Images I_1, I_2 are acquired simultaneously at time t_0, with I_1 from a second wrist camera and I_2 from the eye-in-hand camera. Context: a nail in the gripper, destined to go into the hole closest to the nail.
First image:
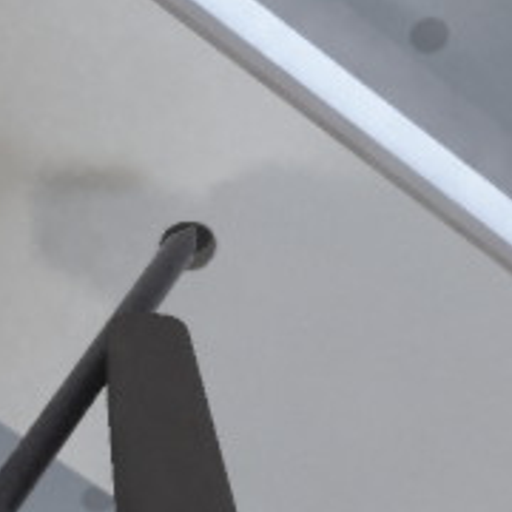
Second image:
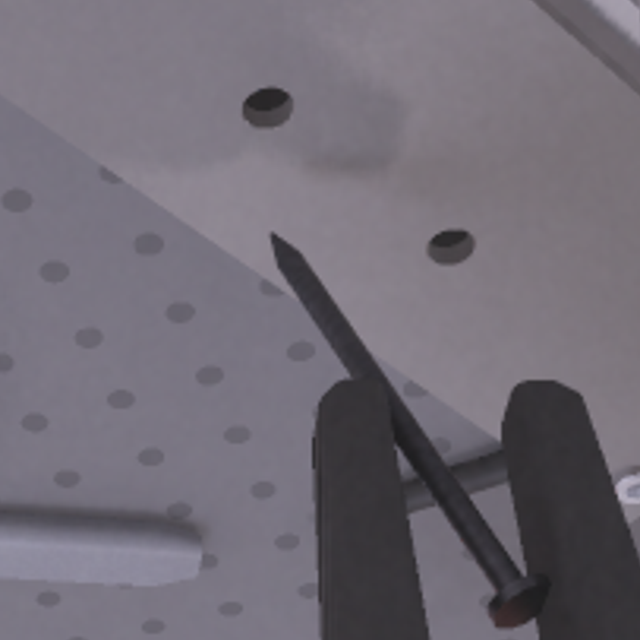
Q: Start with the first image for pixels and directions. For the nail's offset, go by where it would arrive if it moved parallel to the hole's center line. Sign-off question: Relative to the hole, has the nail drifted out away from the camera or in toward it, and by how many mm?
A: In toward the camera, 6 mm

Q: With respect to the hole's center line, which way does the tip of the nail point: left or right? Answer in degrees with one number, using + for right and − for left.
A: 21

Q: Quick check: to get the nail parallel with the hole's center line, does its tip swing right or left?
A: left

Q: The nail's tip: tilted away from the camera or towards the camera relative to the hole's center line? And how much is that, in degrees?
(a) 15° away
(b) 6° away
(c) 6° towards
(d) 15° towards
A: b

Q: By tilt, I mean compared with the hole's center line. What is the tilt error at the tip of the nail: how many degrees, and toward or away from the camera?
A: 6° away from the camera
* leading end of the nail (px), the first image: (194, 227)
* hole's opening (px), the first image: (187, 247)
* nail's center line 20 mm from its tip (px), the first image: (103, 356)
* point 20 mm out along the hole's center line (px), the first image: (209, 385)
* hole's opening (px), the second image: (268, 109)
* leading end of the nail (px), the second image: (271, 233)
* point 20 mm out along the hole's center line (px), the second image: (287, 266)
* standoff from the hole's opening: 9 mm
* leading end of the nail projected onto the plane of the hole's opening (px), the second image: (263, 167)
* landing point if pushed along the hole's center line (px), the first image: (185, 173)
